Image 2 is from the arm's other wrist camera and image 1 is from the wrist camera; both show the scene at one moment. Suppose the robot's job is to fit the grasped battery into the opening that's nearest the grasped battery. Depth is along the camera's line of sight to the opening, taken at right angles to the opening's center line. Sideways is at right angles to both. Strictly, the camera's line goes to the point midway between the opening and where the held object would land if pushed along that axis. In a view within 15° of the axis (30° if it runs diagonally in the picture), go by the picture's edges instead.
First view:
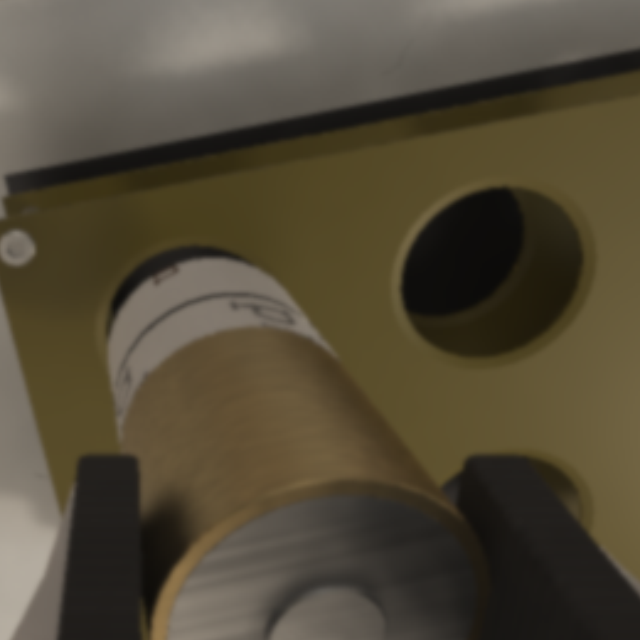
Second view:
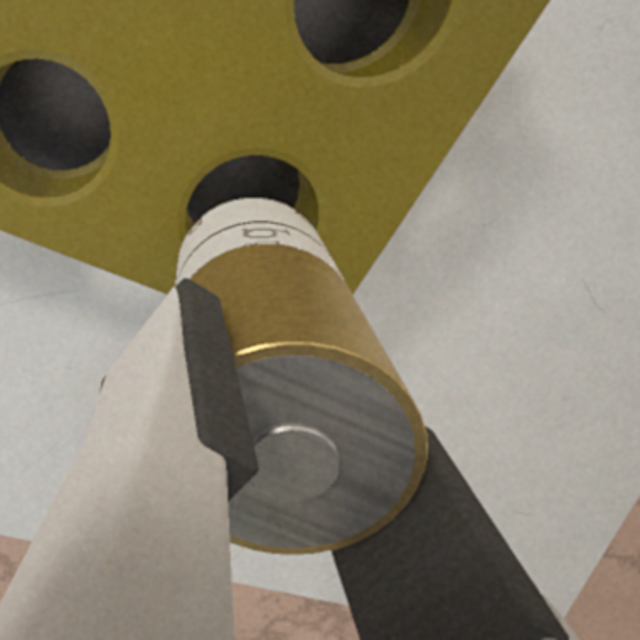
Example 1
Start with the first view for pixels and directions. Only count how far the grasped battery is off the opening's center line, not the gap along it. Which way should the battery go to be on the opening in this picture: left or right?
left
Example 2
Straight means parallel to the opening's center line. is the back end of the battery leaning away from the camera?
yes
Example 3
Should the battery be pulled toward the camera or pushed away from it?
pushed
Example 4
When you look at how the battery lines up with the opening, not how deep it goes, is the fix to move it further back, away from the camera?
Yes
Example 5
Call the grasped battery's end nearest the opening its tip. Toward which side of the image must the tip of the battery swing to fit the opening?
Right
